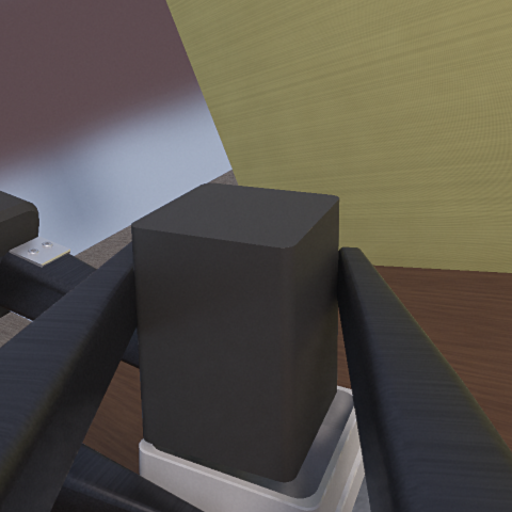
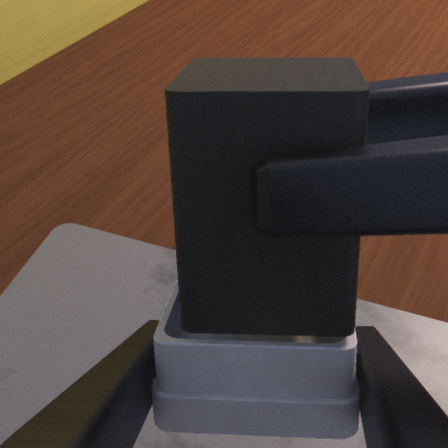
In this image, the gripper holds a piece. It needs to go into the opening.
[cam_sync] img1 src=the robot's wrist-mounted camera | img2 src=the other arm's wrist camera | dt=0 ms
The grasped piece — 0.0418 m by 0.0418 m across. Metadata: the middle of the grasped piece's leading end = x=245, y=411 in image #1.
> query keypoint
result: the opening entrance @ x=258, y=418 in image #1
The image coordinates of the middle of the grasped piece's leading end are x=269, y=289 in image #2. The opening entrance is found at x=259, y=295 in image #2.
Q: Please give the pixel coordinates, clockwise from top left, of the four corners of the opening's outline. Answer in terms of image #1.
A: x=221, y=357, x=358, y=395, x=311, y=504, x=144, y=445

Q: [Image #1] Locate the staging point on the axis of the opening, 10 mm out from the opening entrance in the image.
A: x=259, y=386

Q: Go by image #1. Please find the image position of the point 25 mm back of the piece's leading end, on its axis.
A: x=243, y=327

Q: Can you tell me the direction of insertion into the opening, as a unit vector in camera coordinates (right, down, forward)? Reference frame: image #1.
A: [-0.02, 0.98, 0.21]

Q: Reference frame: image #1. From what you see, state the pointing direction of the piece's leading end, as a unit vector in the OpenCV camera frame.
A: [0.02, 0.98, 0.20]

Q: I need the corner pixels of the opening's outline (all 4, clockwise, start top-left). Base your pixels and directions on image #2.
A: x=191, y=258, x=337, y=261, x=349, y=343, x=160, y=338

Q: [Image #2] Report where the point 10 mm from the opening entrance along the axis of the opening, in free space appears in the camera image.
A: x=259, y=262

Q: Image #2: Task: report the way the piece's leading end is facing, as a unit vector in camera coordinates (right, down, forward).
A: [0.02, 0.92, 0.39]

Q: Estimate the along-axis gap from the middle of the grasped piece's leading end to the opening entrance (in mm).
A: 3.3

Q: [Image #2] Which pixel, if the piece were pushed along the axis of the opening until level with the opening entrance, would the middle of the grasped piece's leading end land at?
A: x=269, y=300

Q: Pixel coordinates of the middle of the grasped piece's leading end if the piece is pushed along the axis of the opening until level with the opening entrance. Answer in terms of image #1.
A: x=245, y=422

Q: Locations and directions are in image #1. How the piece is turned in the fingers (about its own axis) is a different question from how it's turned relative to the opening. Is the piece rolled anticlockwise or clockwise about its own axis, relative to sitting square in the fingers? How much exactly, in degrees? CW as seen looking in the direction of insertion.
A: 19° clockwise

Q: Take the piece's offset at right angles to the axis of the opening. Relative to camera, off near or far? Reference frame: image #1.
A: Near

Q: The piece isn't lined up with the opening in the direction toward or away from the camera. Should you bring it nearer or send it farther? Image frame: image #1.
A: Farther

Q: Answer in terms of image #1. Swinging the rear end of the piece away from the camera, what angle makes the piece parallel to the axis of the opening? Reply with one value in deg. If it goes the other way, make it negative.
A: -1

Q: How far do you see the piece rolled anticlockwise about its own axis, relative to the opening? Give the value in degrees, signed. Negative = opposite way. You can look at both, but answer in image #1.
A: 1

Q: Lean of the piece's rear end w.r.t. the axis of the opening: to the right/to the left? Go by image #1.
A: Left

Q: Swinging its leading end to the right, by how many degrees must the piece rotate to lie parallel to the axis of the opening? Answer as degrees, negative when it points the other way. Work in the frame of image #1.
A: -2

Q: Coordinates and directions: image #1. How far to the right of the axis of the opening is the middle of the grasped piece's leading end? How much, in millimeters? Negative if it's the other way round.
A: -3.7

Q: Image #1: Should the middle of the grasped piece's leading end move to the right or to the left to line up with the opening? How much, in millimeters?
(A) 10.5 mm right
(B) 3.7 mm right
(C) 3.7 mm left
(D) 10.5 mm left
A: B
